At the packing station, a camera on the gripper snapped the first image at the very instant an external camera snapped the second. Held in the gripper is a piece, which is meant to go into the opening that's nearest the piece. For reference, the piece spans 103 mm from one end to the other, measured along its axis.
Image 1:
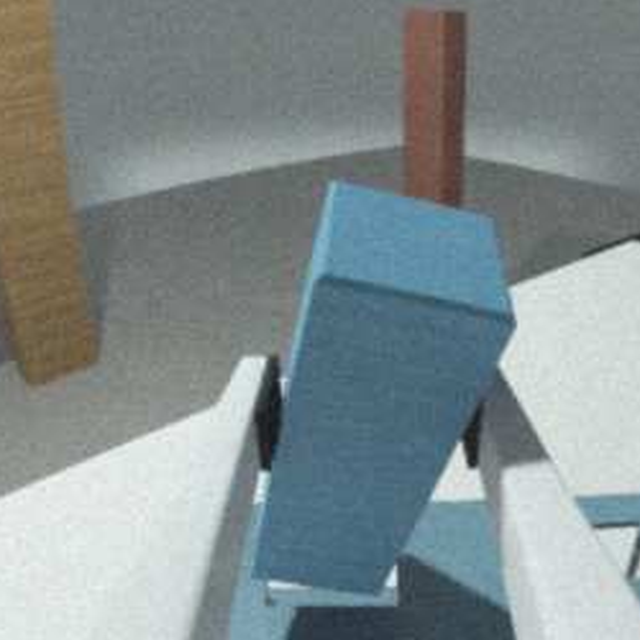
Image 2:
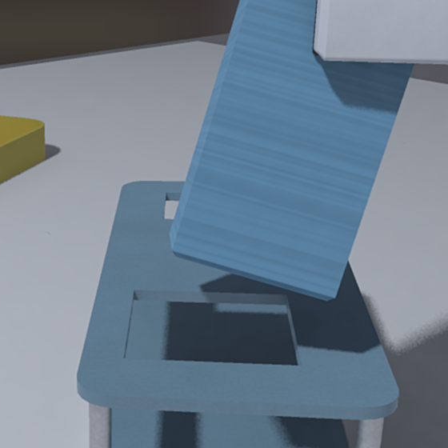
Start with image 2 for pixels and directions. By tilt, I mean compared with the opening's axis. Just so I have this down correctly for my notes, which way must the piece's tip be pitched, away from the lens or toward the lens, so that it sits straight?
Away
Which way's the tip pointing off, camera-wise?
Toward the camera.
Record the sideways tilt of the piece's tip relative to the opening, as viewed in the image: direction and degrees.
Left, 14.3°
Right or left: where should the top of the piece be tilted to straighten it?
left
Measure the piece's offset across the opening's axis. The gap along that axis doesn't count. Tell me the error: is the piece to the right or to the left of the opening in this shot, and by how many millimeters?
To the right, 7.1 millimeters
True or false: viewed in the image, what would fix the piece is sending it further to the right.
False
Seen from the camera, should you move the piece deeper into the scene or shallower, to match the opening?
Deeper
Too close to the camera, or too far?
Too close.
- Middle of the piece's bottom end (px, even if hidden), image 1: [318, 536]
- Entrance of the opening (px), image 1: [333, 560]
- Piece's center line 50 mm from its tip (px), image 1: [355, 425]
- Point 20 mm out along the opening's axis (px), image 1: [329, 511]
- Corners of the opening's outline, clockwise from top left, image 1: [277, 520], [393, 519], [398, 605], [263, 605]
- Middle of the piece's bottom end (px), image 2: [243, 268]
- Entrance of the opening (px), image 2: [210, 324]
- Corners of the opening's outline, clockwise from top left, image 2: [133, 289], [286, 294], [301, 365], [123, 358]
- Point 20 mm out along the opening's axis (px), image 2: [214, 247]
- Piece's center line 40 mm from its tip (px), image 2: [297, 100]
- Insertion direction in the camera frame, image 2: [0.02, 0.92, 0.39]
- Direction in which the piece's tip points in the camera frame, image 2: [-0.27, 0.95, 0.17]
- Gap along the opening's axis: 16.3 mm
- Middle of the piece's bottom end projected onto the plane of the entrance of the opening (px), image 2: [240, 331]
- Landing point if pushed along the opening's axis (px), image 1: [322, 575]
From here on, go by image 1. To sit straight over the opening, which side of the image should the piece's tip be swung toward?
Right
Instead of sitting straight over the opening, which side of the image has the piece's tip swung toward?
Left
